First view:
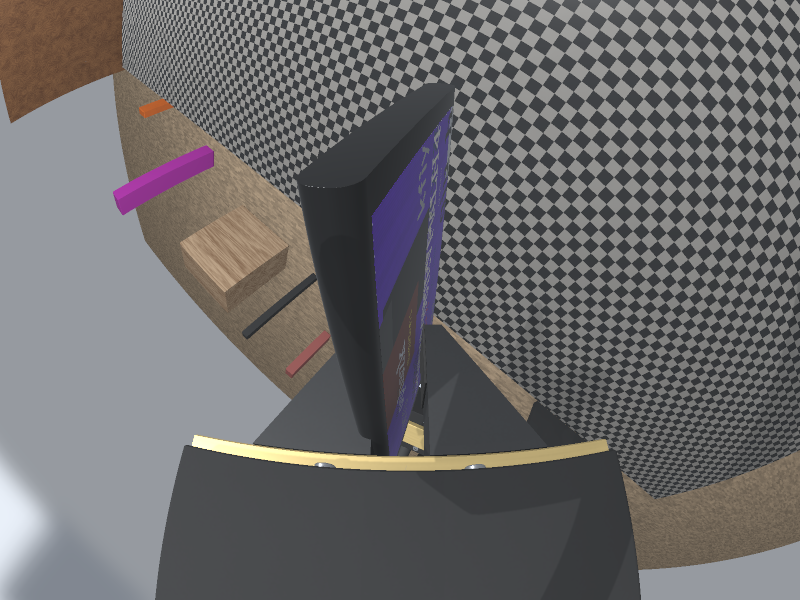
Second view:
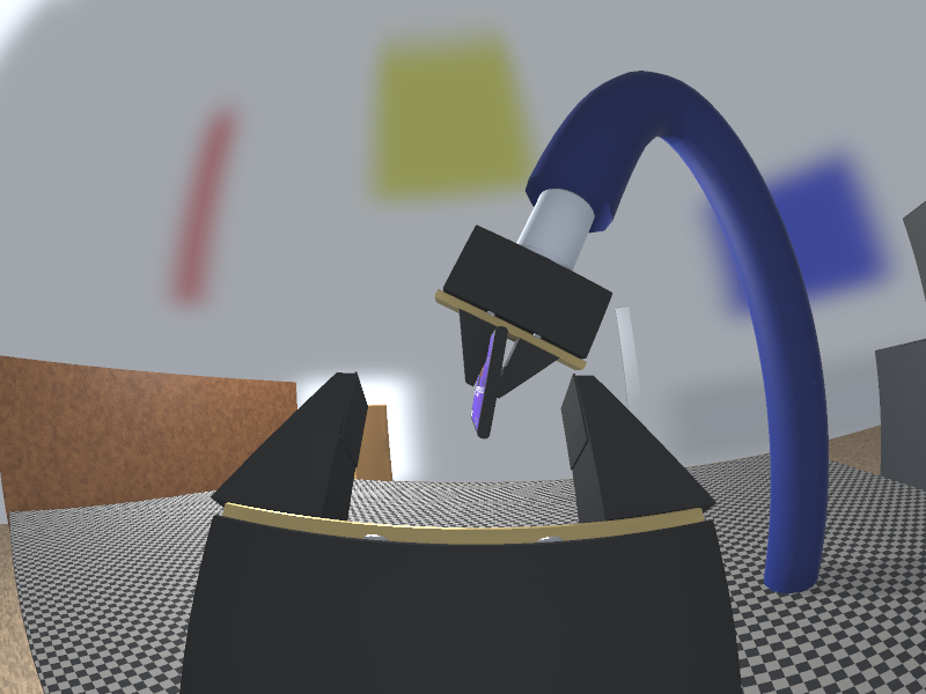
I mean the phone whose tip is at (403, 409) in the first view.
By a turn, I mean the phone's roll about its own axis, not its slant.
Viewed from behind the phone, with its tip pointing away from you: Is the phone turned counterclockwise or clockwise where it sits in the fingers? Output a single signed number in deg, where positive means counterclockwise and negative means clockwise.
-16
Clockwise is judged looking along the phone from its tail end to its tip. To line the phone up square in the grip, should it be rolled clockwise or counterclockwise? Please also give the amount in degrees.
Counterclockwise, 16°
